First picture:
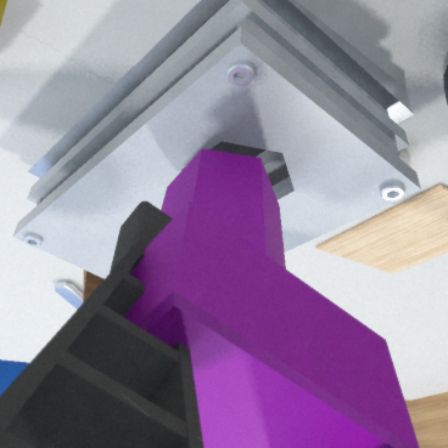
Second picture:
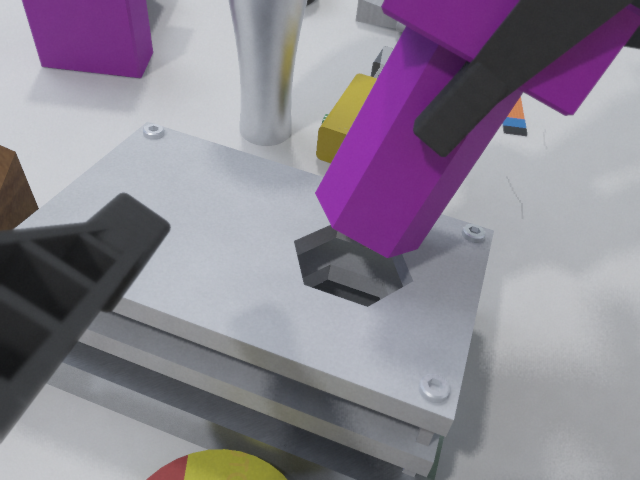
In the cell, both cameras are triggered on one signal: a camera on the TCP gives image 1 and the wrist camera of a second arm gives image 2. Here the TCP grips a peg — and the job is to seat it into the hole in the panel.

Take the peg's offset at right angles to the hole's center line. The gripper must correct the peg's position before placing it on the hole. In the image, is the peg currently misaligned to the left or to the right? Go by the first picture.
To the left
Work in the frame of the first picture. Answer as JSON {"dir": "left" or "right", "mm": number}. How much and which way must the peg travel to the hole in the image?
{"dir": "right", "mm": 4.0}
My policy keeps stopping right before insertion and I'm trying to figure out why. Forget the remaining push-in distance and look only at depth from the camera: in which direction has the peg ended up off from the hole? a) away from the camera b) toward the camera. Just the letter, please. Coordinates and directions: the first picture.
b
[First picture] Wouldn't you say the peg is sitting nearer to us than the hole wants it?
Yes
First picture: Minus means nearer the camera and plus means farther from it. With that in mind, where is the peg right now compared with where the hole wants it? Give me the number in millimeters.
-4.2 mm
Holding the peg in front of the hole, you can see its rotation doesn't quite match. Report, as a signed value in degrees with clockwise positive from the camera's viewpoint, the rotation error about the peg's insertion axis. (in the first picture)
-5 degrees
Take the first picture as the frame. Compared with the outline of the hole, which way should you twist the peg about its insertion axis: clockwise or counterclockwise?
Twist it clockwise.
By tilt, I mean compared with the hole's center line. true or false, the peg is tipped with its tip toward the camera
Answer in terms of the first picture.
false
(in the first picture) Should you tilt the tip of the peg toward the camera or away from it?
toward
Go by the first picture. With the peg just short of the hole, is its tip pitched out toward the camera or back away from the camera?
Back away from the camera
